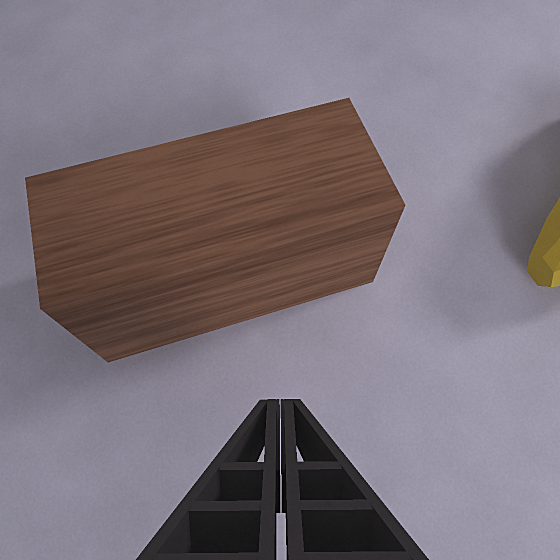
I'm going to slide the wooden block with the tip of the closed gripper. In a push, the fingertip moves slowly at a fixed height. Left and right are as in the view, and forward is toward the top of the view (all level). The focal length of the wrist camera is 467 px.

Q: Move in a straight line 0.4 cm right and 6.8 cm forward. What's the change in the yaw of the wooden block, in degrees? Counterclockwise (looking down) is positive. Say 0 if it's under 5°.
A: 32

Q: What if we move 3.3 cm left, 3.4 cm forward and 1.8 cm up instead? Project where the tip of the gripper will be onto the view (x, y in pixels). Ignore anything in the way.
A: [129, 244]
